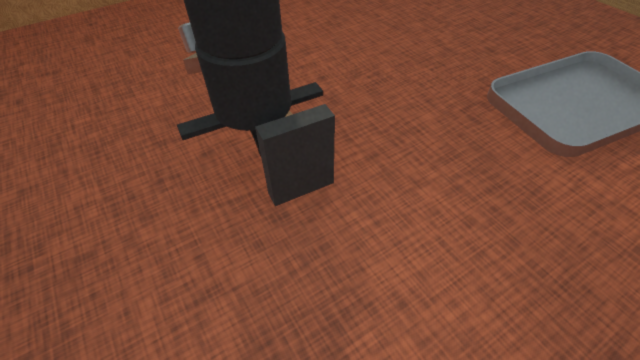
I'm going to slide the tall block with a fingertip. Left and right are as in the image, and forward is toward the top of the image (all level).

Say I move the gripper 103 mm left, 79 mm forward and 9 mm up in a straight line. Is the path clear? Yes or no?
Yes
